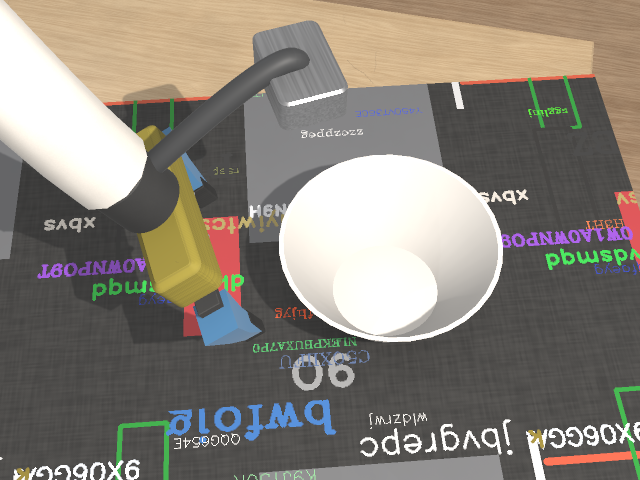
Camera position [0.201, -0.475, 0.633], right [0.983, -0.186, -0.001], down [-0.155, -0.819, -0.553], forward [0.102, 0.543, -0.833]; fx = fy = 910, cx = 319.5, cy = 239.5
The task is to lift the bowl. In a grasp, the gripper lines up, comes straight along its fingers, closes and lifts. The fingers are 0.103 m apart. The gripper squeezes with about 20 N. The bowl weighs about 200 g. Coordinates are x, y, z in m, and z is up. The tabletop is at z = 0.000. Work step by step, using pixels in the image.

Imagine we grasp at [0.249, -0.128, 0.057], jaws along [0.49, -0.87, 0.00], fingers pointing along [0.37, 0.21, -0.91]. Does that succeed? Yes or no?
Open fingertips: [254, 232] and [342, 323]
Their height above the table: 0.057 m
Way in: a finger hits the bowl at [329, 324].
Answer: No
